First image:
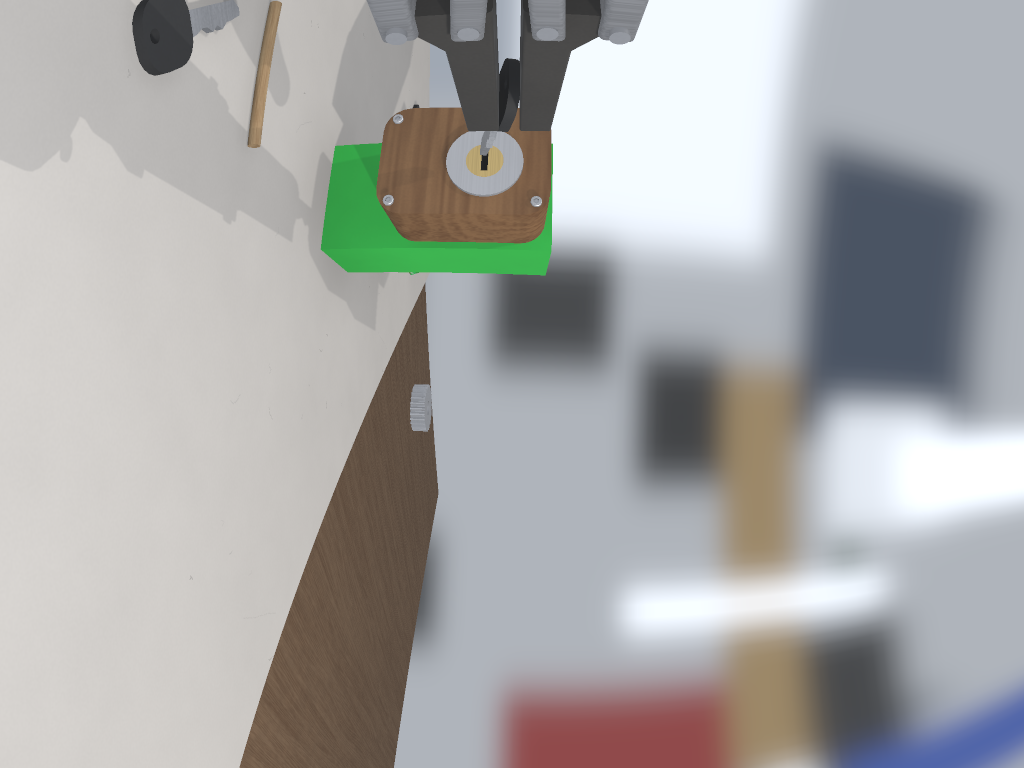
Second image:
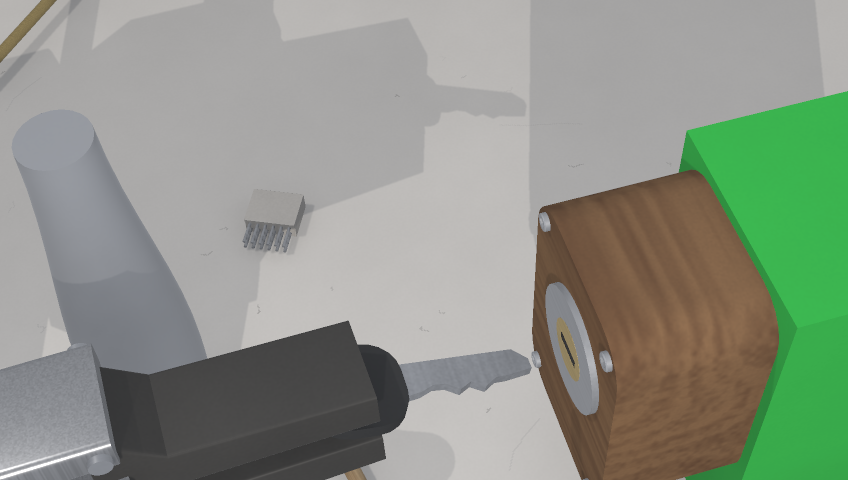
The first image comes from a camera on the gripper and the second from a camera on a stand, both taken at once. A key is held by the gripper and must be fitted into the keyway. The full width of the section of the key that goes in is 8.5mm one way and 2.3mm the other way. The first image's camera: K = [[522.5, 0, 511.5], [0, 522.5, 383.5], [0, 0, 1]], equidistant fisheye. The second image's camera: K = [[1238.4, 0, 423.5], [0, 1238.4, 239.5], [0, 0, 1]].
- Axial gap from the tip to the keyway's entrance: 9.6 mm

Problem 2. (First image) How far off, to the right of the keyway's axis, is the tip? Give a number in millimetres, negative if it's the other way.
-0.2
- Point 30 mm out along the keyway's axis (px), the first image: (480, 120)
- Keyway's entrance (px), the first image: (484, 160)
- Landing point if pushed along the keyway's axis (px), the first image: (484, 163)
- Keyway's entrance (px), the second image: (567, 349)
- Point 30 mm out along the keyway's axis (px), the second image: (436, 384)
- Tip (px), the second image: (528, 366)
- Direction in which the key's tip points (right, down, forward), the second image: [0.95, -0.10, 0.31]
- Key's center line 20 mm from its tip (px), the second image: (442, 378)
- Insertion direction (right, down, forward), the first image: [0.00, 0.05, 1.00]
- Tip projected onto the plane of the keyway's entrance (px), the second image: (570, 354)
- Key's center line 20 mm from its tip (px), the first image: (493, 125)

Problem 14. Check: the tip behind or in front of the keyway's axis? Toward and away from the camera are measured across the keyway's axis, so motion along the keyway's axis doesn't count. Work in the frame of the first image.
In front

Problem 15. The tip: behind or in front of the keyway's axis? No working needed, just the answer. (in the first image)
In front
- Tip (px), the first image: (483, 152)

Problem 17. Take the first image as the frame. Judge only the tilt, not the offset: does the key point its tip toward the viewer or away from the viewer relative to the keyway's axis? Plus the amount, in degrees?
2° away
